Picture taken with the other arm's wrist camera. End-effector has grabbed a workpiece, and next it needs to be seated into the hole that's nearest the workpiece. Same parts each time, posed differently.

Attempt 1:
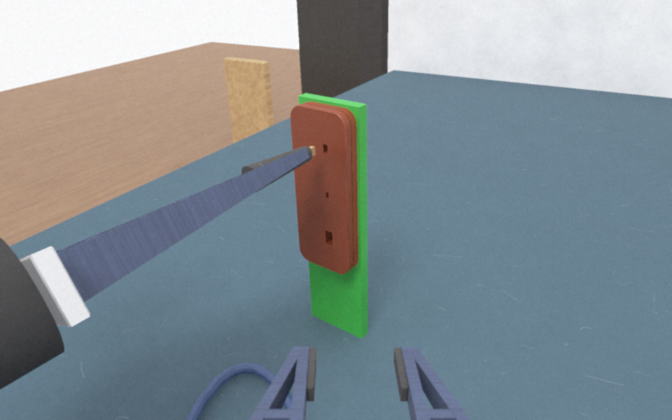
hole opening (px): [325, 148]

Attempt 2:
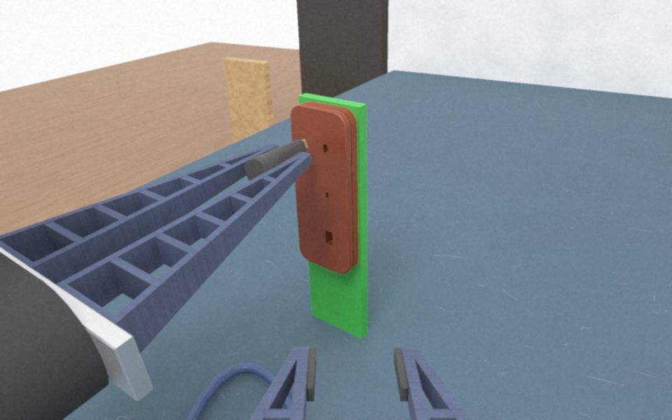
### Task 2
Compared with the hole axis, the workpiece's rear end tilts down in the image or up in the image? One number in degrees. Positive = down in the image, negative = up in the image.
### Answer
4
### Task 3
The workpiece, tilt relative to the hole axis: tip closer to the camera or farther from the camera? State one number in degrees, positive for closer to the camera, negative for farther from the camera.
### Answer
-10
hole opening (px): [325, 148]

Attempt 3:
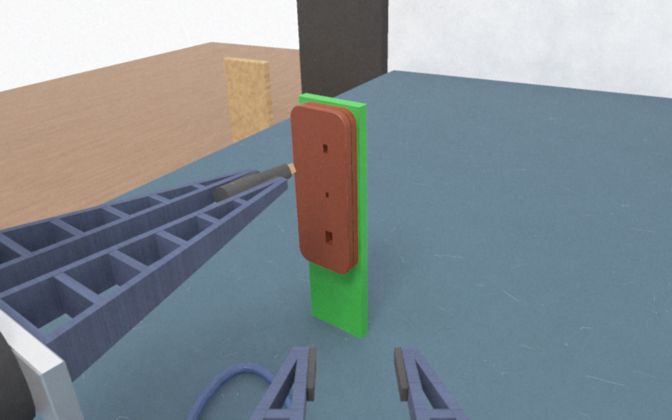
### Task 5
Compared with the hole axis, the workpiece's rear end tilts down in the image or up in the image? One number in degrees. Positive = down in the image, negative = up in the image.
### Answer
0
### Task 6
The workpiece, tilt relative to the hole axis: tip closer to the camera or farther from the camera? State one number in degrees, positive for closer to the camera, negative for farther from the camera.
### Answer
0
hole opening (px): [325, 148]

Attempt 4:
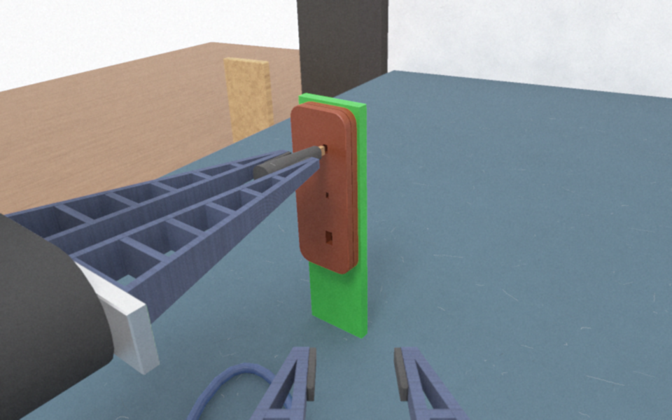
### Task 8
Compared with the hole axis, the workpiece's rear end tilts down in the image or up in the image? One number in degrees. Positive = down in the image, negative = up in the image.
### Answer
0
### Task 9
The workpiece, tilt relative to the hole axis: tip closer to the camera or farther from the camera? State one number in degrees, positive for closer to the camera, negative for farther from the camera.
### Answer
0
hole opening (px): [325, 148]

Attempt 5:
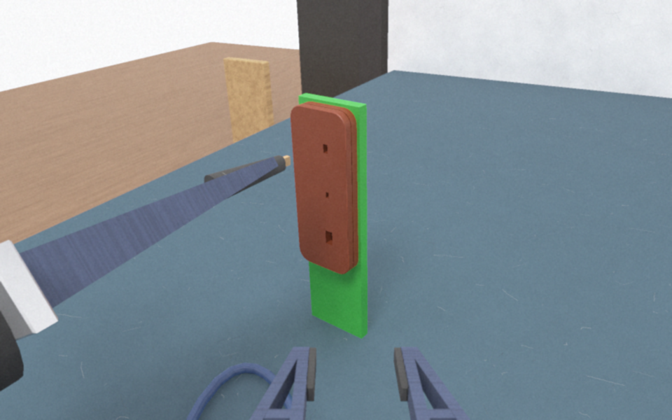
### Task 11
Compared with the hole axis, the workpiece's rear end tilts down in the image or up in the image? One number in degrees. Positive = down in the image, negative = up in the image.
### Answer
-3
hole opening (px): [325, 148]

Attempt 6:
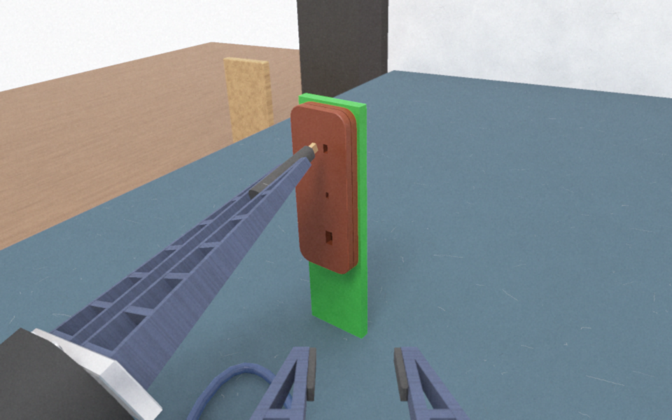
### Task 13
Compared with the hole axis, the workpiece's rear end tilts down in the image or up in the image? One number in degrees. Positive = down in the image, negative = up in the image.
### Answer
15
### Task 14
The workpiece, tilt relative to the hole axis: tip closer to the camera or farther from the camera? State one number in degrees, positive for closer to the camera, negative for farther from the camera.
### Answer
8
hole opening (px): [325, 148]

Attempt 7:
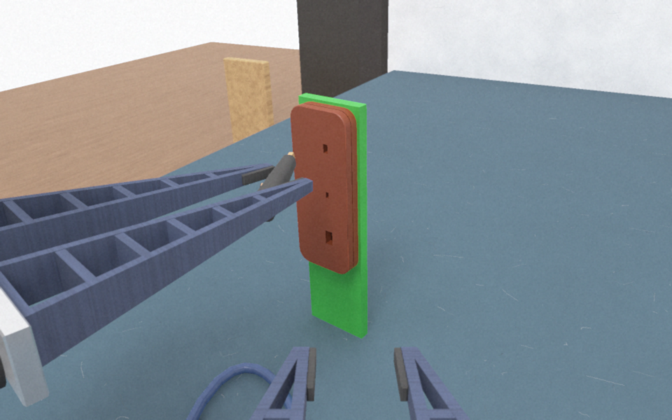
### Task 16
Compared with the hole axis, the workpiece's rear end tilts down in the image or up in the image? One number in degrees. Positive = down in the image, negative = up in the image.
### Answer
20
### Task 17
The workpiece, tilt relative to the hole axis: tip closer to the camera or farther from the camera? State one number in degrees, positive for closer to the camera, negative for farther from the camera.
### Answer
-17
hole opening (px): [325, 148]

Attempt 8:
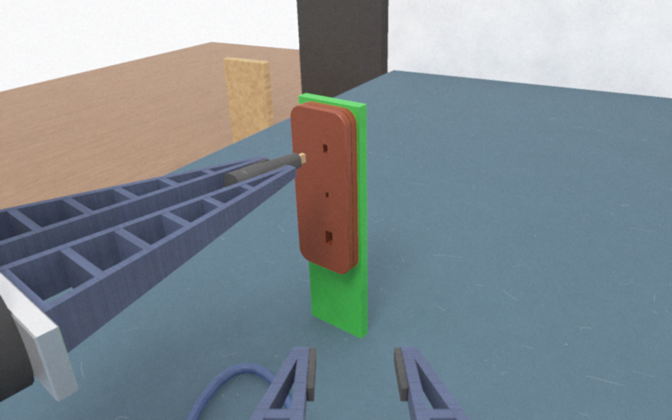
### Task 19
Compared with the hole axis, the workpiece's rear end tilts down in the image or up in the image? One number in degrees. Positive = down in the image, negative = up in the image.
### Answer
-2
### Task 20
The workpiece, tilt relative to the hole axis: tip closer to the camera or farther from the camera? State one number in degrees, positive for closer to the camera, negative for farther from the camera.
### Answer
3
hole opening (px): [325, 148]
